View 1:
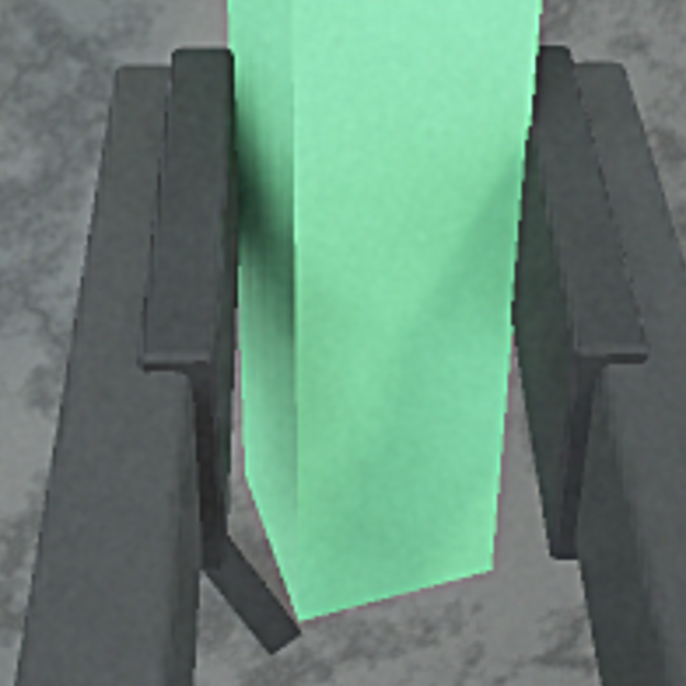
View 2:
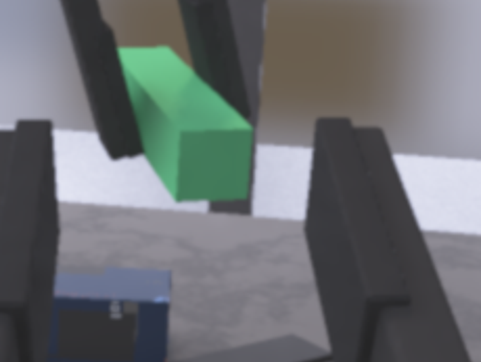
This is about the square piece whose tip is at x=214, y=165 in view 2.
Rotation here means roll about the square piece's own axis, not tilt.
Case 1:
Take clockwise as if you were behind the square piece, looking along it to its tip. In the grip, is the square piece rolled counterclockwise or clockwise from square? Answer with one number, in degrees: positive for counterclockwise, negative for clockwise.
16
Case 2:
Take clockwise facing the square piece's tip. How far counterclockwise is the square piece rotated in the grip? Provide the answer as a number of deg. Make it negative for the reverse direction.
-16
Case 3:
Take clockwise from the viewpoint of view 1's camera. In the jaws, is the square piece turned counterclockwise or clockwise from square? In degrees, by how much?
counterclockwise, 16°
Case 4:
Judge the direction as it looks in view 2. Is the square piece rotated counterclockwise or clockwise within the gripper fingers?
clockwise
